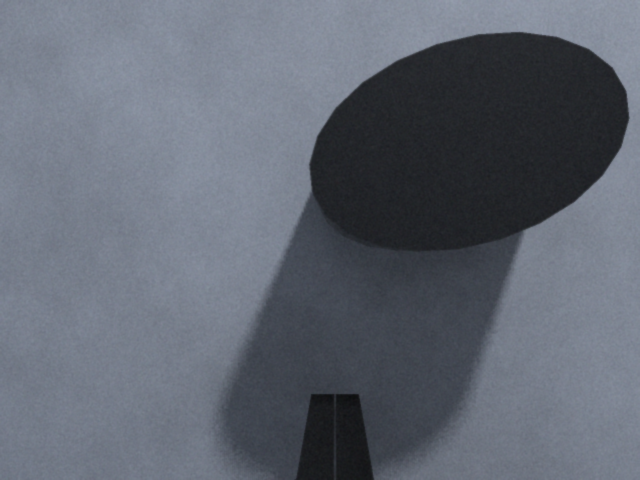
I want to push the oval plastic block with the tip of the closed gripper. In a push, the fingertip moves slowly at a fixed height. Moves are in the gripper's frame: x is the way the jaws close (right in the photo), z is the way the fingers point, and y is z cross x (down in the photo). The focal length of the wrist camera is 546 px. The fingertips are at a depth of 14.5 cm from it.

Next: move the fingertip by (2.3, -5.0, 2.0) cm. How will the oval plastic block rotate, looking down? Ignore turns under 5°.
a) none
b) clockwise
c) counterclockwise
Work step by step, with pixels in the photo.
The push goes from (335, 412) to (422, 208).
In the photo, it goes mostly up.
The center of mass is at (447, 158). Projected to the push's height, it's at (440, 163).
The push's line passes through the center of mass.
Pushing up, through the center of mass, slides it with almost no turn.
Answer: a
